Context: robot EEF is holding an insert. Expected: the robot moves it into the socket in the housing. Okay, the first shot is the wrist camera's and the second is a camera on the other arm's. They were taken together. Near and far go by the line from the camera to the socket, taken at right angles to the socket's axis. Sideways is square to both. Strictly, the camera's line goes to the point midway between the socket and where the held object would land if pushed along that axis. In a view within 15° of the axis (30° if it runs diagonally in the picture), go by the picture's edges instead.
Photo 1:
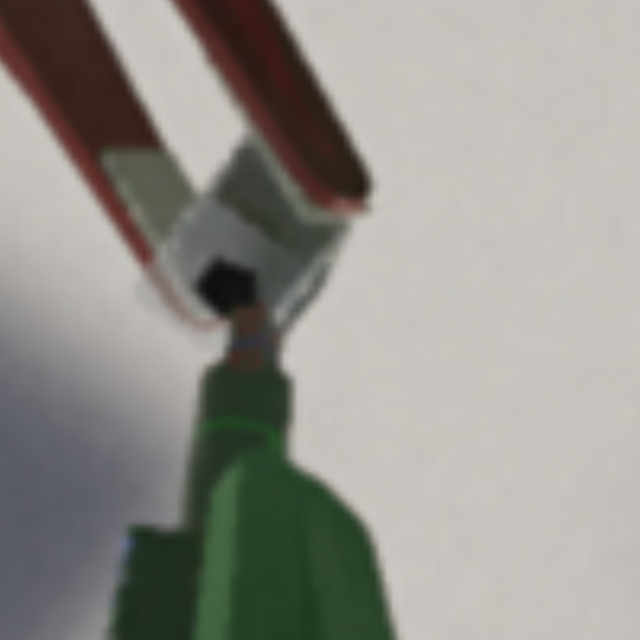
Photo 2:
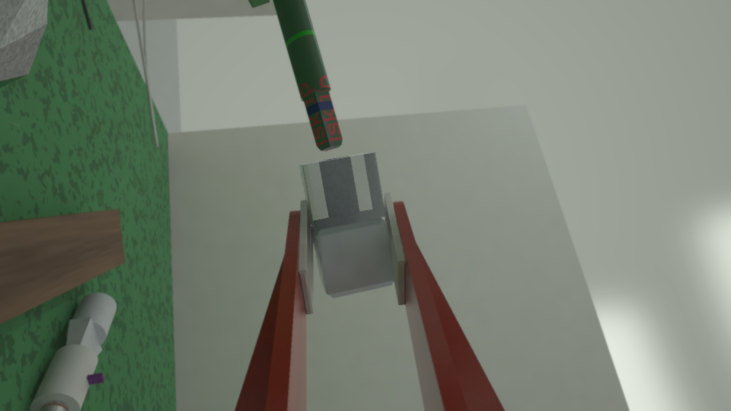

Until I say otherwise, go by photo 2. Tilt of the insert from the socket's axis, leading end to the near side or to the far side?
Near side

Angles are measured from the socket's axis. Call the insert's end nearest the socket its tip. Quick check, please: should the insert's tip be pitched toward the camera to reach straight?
No

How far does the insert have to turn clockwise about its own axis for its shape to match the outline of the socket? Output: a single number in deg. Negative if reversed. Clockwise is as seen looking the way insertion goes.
+27

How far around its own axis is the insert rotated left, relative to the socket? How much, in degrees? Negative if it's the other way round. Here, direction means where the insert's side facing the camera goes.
-27

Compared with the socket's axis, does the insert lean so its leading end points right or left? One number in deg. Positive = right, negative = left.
+6

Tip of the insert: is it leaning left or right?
Right.

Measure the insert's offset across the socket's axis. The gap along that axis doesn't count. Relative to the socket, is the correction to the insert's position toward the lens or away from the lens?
Toward the lens
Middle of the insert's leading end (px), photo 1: (254, 323)
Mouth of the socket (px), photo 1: (227, 289)
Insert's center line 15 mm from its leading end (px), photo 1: (247, 384)
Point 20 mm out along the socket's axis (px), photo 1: (184, 365)
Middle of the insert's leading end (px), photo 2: (331, 148)
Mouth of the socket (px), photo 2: (335, 158)
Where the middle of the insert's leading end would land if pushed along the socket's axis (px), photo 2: (333, 158)
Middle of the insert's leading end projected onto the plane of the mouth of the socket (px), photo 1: (259, 313)
